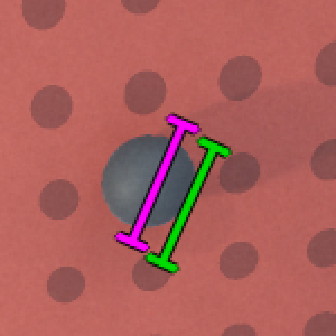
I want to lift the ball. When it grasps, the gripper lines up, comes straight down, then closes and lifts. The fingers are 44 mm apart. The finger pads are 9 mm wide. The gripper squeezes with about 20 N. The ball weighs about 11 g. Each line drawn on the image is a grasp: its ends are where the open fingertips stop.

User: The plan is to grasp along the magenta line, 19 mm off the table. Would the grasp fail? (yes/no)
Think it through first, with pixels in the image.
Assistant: Open fingertips: (132, 242) and (182, 124)
Way in: clear.
The fingers overlap it by 14 mm from their tips.
Width at the pads: 31 mm
Once gripped, the pads press on it about 10° from head-on.
Weight: about 11 g
Center of mass: (147, 181), 3 mm horizontally from the middle of where it's gripped
The pads can hold that.
Answer: no
